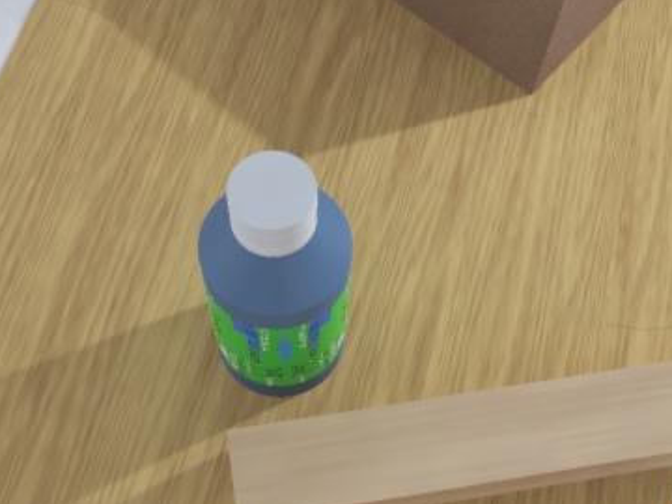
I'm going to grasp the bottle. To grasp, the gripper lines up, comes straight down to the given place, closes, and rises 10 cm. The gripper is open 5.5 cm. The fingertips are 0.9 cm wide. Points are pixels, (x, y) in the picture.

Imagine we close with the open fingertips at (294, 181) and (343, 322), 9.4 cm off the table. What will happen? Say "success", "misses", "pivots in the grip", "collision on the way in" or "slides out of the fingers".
collision on the way in
